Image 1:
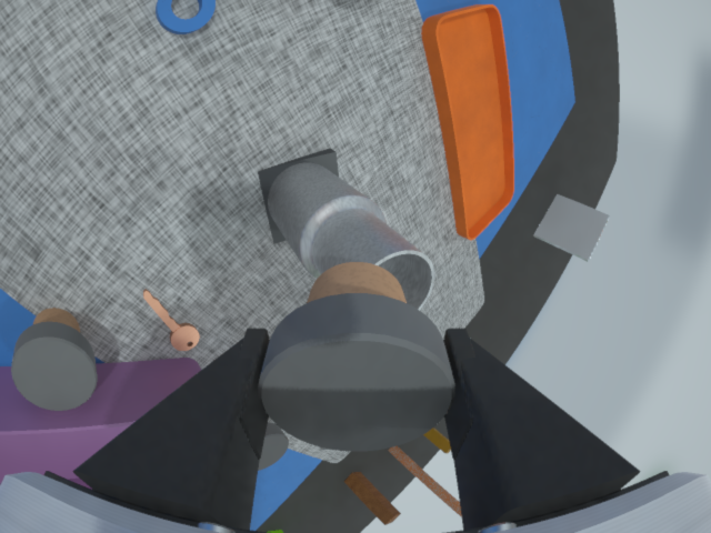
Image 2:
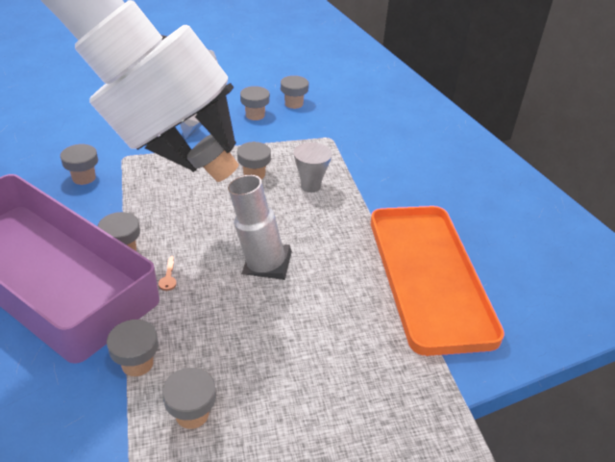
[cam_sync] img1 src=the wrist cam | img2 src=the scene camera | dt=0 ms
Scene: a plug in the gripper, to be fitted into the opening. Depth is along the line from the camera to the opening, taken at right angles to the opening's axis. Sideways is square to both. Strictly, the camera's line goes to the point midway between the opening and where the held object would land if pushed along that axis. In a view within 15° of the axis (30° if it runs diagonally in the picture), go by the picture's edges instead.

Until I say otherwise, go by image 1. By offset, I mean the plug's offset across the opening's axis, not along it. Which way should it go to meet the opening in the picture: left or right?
Right
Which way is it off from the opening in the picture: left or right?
Left
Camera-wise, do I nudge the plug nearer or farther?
farther
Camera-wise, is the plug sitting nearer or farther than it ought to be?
nearer
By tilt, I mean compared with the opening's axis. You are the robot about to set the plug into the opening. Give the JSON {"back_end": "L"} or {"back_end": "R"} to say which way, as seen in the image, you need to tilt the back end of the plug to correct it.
{"back_end": "R"}
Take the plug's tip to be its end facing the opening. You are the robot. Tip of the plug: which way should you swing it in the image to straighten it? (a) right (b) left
b
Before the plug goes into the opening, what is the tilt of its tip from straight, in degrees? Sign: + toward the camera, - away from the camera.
-16°
